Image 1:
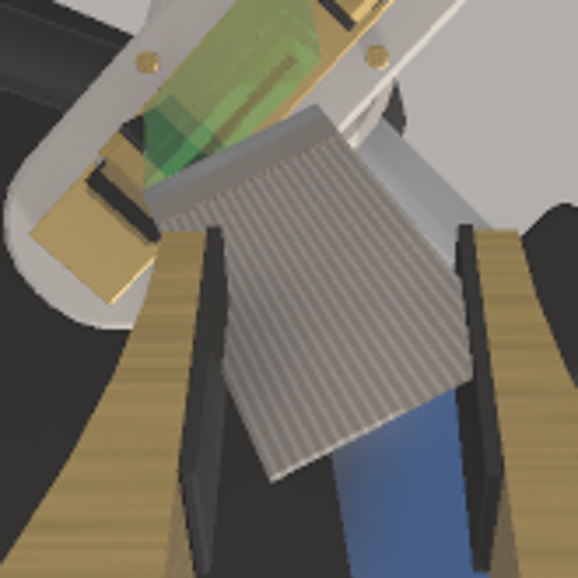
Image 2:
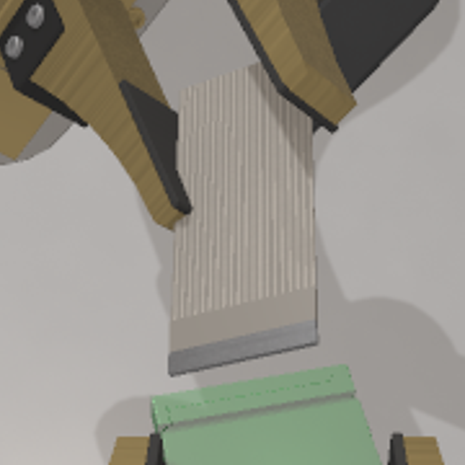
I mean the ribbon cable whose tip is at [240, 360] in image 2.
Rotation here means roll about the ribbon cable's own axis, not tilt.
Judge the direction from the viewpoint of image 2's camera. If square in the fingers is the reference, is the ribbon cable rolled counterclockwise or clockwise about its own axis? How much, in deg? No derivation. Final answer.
Clockwise, 20°
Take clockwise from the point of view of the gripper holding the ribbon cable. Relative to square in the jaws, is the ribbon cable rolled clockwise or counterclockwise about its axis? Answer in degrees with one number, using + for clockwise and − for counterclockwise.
-20
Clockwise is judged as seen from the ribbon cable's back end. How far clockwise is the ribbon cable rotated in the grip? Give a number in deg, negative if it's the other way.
-20
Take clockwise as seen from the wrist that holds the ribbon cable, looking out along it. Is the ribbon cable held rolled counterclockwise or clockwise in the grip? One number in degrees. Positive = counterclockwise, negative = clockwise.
20
